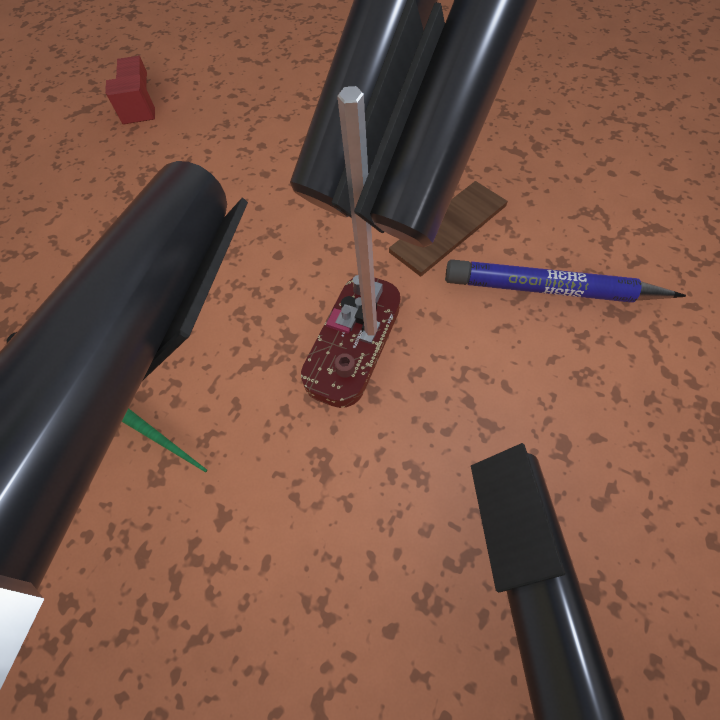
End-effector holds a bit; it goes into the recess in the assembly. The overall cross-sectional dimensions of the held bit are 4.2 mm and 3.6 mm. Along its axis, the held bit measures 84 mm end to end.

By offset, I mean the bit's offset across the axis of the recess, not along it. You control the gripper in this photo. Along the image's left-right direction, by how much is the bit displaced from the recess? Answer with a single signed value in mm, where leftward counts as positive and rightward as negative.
-10 mm
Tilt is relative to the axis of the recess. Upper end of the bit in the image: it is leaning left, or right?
left
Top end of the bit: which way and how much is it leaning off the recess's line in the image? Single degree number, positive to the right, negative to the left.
-2°
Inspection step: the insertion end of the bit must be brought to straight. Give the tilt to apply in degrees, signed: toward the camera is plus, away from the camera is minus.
5°
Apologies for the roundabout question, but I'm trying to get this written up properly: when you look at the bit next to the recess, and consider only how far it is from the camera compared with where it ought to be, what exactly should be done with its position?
Move it farther from the camera
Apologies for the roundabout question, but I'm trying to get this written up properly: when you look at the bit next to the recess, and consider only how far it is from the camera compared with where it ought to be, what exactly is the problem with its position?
It's too close to the camera
